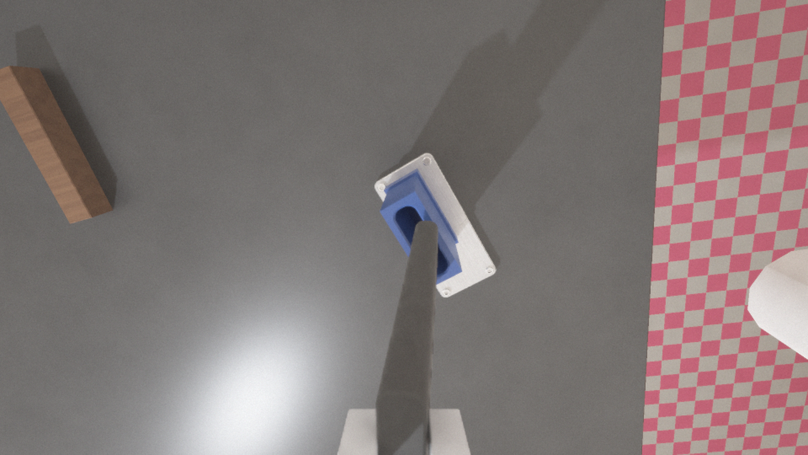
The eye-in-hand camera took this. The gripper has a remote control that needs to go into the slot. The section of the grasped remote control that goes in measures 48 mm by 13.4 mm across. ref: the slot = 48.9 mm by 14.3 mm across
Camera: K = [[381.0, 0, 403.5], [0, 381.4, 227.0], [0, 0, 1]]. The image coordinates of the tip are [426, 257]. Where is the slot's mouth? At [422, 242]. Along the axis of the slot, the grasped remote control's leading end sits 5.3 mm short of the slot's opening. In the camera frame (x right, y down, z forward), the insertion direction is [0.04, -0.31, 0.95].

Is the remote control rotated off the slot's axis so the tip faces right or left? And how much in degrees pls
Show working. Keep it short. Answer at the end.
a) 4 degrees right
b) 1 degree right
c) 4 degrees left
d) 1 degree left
Tip at [426, 257]
50 mm back along its center line: [420, 301]
If it were straight, that would be at [427, 298]
The difference has a component of 6.8 px left
At about 2.09 px/mm, that's 6.8 / 2.09 = 3.3 mm
Its rear end leans asin(3.3 / 50) = 4° that way, so its tip points right
Answer: a
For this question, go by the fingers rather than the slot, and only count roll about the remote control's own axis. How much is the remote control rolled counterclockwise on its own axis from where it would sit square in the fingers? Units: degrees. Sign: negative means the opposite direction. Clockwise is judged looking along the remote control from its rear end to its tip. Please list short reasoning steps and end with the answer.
Across its tip, its midline runs from [416, 257] to [436, 258]
Square in the fingers, that would run from [416, 257] to [436, 258]
So it's rolled about 0°
Answer: 0
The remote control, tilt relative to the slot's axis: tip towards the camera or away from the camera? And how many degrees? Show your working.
If it were straight, the remote control would be seen about 23° from end-on
It's seen about 25° from end-on
Its rear end leans 25 - 23 = 2° away from the camera, so its tip points towards the camera
Answer: Towards, 2 degrees
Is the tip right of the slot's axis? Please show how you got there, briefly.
Tip at [426, 257], slot at [422, 242]
Gap along the axis ≈ 5.3 mm
Pushed straight in, it lands at [426, 254]
Its miss has a component of 3.8 px right
Scale that way ≈ 1.63 px/mm
Offset = 3.8 / 1.63 = 2.3 mm
Answer: Yes
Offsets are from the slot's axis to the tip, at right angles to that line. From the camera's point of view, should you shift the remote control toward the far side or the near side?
The near side
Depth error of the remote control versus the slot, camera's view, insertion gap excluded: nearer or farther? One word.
farther
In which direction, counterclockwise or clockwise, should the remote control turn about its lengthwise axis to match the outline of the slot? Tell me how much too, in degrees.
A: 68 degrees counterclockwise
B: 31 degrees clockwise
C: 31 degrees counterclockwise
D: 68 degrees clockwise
C
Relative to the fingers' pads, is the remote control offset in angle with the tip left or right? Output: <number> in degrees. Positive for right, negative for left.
+6
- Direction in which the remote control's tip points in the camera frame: [0.11, -0.34, 0.93]
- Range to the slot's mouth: 23.3 cm
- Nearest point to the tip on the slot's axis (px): [422, 245]
